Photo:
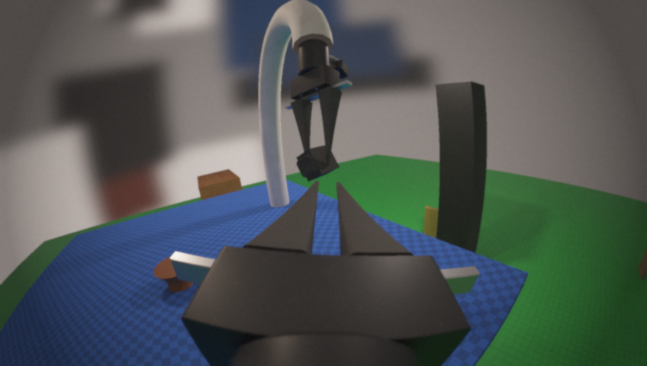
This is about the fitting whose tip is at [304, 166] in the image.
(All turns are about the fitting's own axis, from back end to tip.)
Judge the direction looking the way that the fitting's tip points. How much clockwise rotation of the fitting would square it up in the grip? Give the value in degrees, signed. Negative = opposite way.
-18
